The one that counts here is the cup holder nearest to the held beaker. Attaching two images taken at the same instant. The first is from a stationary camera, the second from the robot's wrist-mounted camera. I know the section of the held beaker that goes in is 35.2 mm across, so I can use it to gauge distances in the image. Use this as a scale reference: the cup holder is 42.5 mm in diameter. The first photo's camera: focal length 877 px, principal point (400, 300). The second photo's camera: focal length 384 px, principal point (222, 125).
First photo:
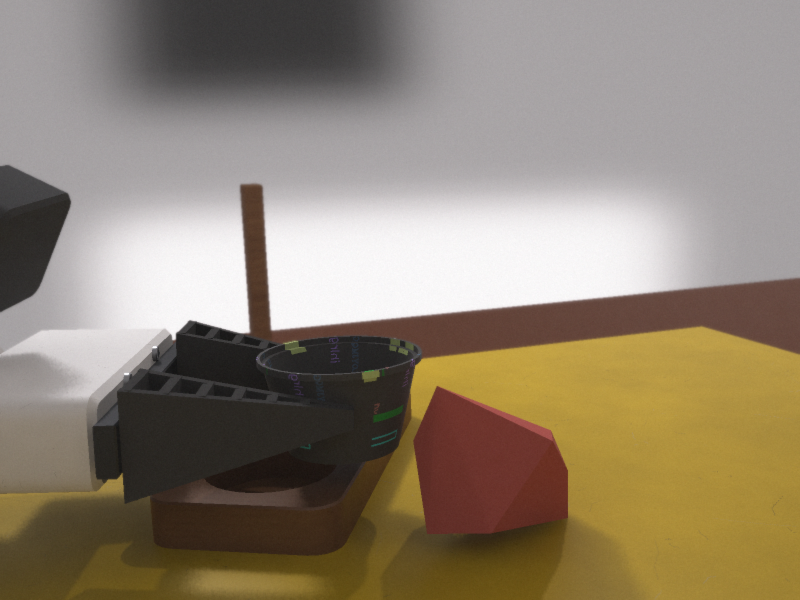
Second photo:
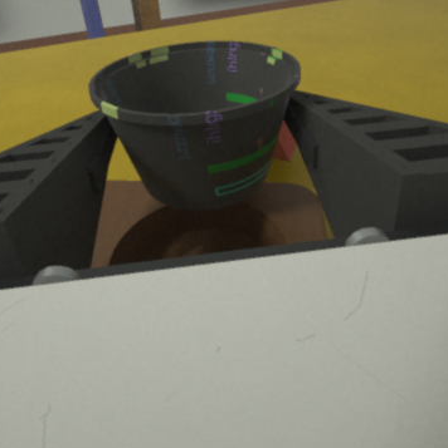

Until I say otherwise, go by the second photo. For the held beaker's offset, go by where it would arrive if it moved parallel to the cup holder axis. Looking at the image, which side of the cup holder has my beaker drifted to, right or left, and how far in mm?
Right, 4.3 mm
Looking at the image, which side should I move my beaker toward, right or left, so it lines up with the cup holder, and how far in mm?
Left, 4.3 mm
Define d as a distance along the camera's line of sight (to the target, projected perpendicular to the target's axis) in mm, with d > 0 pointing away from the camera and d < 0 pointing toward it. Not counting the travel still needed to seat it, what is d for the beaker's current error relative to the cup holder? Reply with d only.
23.8
